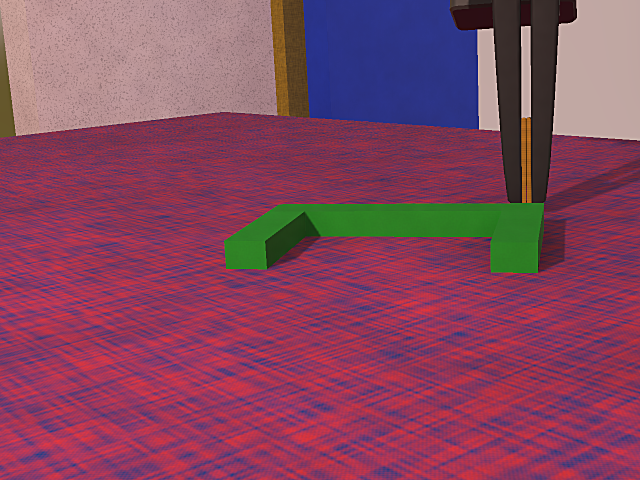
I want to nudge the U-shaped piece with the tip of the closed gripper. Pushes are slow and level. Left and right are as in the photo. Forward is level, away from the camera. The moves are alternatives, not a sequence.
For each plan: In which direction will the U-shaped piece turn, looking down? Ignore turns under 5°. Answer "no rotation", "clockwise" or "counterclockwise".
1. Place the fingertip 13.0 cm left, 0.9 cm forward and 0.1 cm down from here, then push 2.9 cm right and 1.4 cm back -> no rotation
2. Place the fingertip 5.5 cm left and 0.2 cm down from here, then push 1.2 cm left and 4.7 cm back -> no rotation
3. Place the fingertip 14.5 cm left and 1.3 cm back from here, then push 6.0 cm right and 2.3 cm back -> no rotation
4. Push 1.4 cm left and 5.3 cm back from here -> clockwise
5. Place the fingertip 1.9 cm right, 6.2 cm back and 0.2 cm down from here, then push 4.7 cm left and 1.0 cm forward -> no rotation
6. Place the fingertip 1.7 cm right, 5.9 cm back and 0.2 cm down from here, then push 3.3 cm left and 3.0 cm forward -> counterclockwise
